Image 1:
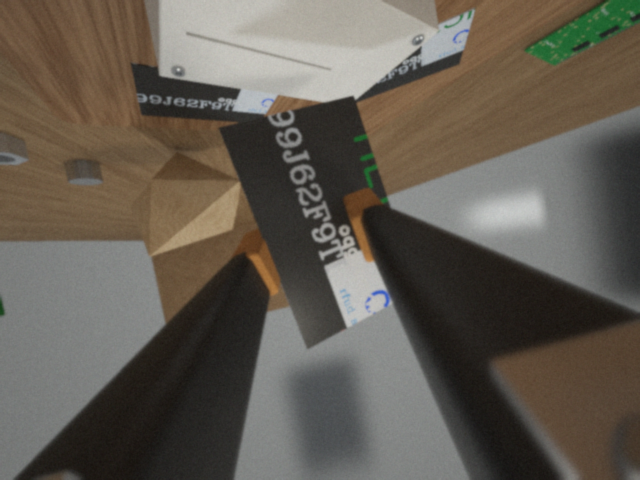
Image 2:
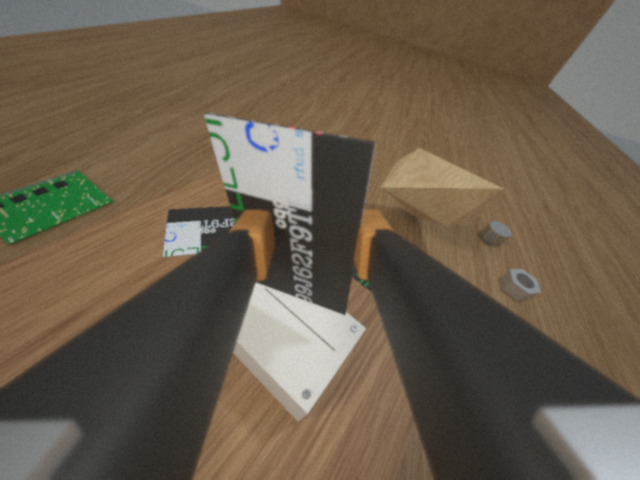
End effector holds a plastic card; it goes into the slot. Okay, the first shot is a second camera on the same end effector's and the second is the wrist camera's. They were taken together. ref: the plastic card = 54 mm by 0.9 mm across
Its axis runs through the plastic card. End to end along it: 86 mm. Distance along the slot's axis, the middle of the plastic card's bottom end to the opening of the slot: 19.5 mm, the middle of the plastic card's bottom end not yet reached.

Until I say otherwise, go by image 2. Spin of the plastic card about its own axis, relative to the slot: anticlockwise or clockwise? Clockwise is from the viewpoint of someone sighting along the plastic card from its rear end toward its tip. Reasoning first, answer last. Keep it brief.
Across its tip, its midline runs from [254, 281] to [342, 314]
Matched to the slot, that would run from [262, 272] to [336, 325]
So it's rolled about 16° anticlockwise
Final answer: Anticlockwise
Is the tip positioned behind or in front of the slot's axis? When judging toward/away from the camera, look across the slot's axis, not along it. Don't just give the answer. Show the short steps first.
Image 2: tip at [296, 297], slot at [297, 317]
Image 1: tip at [291, 110], slot at [270, 54]
Let g be the gap along the axis, d the offset away from image 2's camera, and s the offset to the right in image 2
s ≈ -3.7 mm
In image 2 it looks 9.7 mm out along the axis: 0.4 g + 0.91 d + 0.03 s = 9.7
In image 1 it looks 17.1 mm out along the axis: 0.81 g + 0.58 d - 0.01 s = 17.1
Solving: g = 19.5 mm, d = 2.2 mm
Final answer: Behind
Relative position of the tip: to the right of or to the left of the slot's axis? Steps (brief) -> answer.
Tip at [296, 297], slot at [297, 317]
Gap along the axis ≈ 19.5 mm
Pushed straight in, it lands at [292, 312]
Its miss has a component of 6.4 px to the left
Scale that way ≈ 1.73 px/mm
Offset = 6.4 / 1.73 = 3.7 mm
Final answer: Left
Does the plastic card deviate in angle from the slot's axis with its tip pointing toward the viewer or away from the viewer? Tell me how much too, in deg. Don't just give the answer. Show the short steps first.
Tip at [296, 297]
50 mm back along its center line: [289, 223]
If it were straight, that would be at [311, 233]
The difference has a component of 6.2 px away from the viewer
At about 1.93 px/mm, that's 6.2 / 1.93 = 3.2 mm
Its rear end leans asin(3.2 / 50) = 4° that way, so its tip points toward the viewer
Final answer: 4 degrees toward
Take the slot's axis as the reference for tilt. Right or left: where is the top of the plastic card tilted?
left
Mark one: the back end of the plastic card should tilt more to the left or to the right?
right
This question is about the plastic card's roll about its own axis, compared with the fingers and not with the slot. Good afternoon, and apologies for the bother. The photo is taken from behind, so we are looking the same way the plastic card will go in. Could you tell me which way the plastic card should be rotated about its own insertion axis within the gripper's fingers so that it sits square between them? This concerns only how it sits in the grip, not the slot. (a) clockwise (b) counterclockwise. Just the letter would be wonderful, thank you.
b
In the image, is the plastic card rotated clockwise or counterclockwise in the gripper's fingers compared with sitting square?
clockwise
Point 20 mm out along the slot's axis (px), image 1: [281, 110]
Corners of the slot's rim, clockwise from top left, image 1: [190, 32], [330, 68], [328, 70], [189, 35]
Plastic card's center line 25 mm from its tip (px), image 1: [314, 175]
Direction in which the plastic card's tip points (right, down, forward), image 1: [-0.35, -0.93, -0.12]
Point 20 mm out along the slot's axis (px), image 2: [302, 301]
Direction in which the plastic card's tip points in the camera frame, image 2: [-0.02, 0.72, 0.69]
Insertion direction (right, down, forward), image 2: [-0.18, 0.64, 0.74]
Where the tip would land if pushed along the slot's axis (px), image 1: [281, 57]
